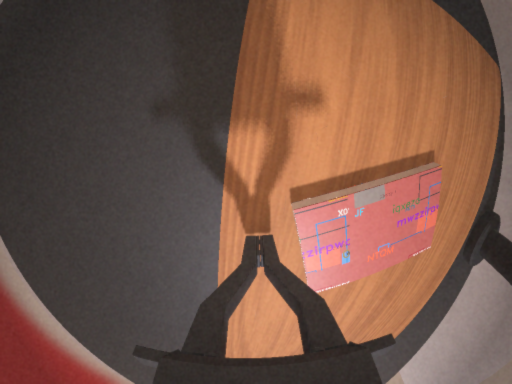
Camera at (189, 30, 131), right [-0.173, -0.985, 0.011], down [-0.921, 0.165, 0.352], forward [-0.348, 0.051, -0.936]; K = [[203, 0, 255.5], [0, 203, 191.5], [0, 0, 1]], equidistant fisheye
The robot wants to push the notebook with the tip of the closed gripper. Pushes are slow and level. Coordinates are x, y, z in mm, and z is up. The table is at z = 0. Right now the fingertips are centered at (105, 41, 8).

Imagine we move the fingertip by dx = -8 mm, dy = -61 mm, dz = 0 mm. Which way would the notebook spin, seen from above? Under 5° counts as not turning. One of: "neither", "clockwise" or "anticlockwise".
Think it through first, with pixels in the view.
The push goes from (259, 241) to (338, 235).
In the view, it goes mostly right.
The center of mass is at (378, 230).
The push's line passes through the center of mass.
Pushing right, through the center of mass, slides it with almost no turn.
Answer: neither

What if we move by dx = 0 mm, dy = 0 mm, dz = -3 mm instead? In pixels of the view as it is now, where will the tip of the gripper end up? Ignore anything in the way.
(259, 239)
